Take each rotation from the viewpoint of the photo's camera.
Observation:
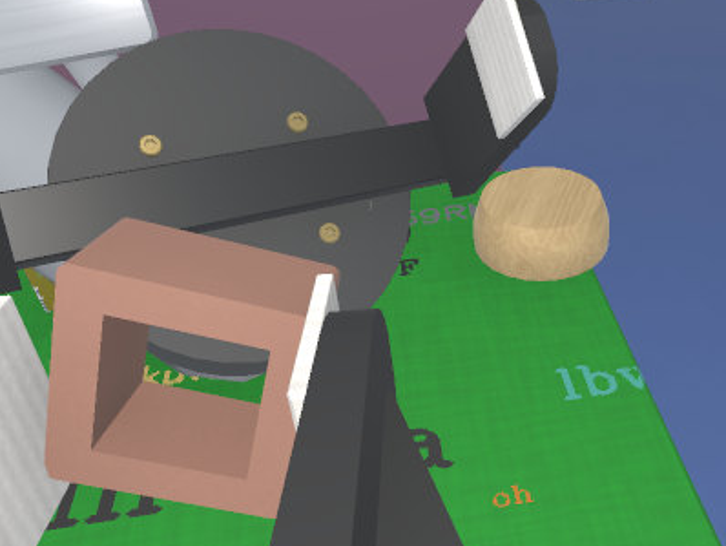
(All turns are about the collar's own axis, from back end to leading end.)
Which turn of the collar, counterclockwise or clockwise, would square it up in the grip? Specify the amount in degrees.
19° counterclockwise

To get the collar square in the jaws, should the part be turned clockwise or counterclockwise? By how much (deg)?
19° counterclockwise
